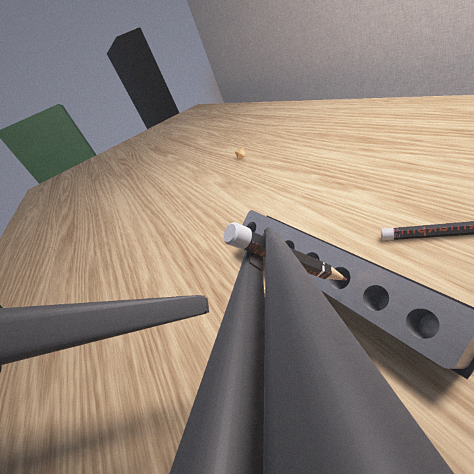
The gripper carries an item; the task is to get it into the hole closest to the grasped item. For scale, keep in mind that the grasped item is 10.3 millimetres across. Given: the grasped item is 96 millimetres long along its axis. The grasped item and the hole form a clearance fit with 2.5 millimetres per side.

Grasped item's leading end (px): (346, 279)
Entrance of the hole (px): (339, 277)
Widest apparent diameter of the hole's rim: 23 px
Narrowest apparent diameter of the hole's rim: 21 px
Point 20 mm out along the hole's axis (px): (323, 271)
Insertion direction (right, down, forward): [0.73, 0.29, 0.62]
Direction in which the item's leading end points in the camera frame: [0.76, 0.30, 0.58]
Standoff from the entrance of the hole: 5.9 mm
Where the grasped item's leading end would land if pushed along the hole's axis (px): (350, 281)
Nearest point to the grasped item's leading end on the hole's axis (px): (334, 276)

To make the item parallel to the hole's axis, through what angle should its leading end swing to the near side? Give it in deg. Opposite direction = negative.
-2.7

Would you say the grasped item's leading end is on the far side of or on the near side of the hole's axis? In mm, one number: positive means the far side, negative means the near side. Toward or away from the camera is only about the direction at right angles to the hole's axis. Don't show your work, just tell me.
-8.0

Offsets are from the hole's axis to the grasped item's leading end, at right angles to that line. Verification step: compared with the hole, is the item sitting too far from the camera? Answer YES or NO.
NO
